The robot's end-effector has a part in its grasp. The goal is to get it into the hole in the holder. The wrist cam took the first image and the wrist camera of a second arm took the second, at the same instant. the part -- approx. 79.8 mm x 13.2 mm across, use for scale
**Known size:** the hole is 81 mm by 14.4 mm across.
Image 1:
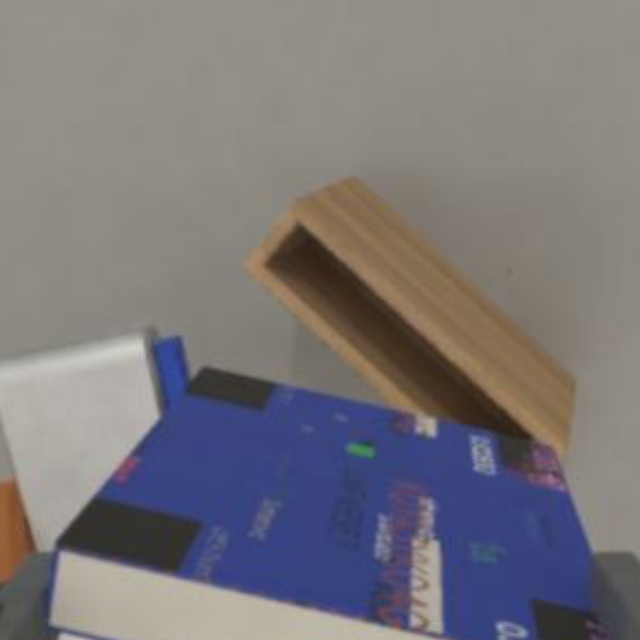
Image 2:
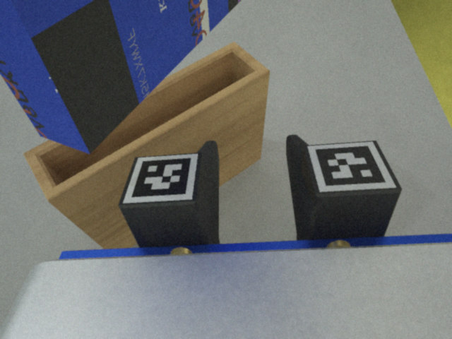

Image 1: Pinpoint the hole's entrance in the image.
(402, 357)
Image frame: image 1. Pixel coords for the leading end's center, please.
(371, 432)
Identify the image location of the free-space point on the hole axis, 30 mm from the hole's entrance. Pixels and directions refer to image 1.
(377, 391)
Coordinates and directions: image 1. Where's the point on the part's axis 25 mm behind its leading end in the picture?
(365, 468)
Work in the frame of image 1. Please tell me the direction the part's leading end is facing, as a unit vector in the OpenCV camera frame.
[0.08, -0.28, 0.96]
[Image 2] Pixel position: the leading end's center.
(167, 51)
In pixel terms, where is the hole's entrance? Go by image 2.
(154, 108)
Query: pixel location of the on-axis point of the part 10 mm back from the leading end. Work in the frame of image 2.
(160, 14)
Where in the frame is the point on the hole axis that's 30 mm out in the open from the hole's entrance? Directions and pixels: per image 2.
(130, 34)
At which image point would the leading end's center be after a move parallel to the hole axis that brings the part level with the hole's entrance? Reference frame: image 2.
(182, 116)
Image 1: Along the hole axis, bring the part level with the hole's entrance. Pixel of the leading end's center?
(394, 398)
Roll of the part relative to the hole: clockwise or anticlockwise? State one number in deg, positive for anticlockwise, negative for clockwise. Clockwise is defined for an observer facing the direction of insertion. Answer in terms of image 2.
28.6
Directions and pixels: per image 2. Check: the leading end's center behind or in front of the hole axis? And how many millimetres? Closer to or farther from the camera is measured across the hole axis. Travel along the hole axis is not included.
in front, 6.8 mm
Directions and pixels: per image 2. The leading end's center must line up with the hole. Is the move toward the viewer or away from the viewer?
away
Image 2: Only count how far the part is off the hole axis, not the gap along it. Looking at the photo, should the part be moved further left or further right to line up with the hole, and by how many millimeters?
Further left, 8.4 mm
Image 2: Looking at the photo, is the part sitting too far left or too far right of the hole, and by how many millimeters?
Too far right, 8.4 mm
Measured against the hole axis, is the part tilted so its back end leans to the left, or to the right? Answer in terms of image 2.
right
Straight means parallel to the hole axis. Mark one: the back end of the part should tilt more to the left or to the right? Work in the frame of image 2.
left
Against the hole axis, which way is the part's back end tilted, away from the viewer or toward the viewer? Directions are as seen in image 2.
away
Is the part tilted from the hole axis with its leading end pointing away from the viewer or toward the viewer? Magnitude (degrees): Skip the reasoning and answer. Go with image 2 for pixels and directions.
toward, 9.1°
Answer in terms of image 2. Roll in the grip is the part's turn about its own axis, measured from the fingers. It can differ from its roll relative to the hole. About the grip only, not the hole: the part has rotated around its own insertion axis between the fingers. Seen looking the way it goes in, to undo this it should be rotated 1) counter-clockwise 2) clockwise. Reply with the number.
1
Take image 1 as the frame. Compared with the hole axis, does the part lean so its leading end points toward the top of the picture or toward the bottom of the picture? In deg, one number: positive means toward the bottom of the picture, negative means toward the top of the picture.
2.0
